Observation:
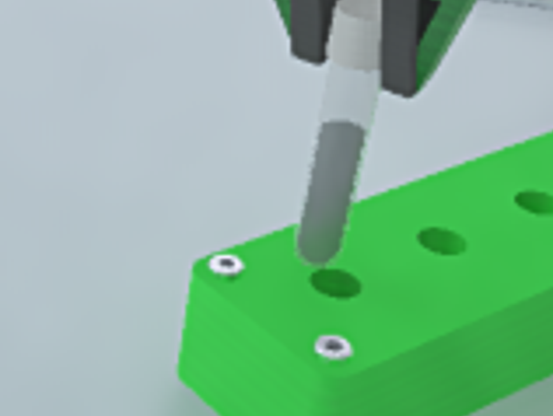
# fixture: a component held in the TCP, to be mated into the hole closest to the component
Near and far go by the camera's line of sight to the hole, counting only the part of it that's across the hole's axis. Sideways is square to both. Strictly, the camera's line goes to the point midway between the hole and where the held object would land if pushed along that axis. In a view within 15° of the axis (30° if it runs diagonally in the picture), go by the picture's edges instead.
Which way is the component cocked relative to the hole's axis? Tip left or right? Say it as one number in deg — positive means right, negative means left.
0
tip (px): [313, 264]
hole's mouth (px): [335, 283]
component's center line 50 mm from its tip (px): [368, 12]
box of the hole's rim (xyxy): [309, 268, 361, 298]
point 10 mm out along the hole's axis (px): [346, 238]
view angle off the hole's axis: 55°
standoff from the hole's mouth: 0.002 m
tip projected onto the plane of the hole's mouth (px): [311, 273]
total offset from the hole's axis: 0.005 m
